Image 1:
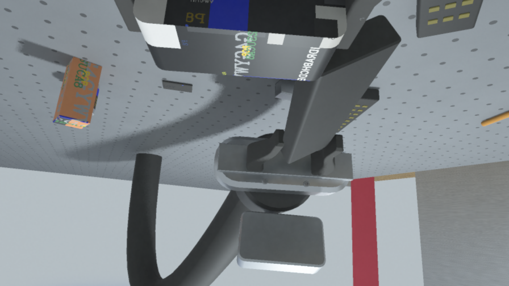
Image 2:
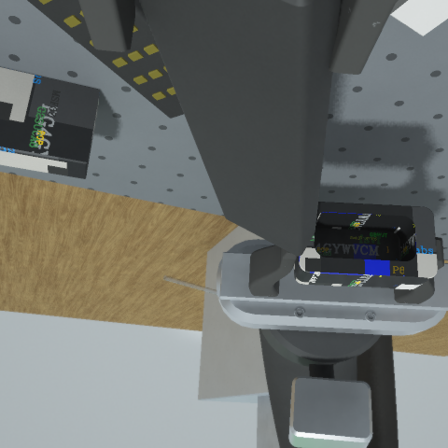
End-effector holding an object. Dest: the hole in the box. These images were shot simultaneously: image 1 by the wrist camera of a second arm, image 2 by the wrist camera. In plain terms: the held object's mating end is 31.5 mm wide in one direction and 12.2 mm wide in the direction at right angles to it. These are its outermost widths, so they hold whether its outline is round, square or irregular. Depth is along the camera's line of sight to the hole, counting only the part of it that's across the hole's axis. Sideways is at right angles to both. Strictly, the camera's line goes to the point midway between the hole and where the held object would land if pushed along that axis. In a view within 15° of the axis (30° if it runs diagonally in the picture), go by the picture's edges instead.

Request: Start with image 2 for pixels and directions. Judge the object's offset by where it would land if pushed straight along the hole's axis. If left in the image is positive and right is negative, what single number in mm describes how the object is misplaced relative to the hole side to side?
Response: +33.0 mm
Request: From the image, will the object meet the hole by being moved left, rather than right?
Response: No
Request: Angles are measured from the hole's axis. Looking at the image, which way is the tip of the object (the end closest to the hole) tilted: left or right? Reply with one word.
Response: right
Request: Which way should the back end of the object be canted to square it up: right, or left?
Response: It should be canted right.
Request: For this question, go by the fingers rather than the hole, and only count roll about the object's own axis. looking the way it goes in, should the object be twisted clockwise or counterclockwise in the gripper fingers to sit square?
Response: counterclockwise
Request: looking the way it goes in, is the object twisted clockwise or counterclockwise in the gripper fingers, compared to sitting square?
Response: clockwise
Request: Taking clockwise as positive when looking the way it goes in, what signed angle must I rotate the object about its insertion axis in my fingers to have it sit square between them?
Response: -27°
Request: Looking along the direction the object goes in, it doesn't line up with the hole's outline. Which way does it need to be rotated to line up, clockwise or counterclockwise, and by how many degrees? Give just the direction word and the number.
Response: counterclockwise 27
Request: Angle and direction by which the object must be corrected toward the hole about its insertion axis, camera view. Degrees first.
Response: 27° counterclockwise
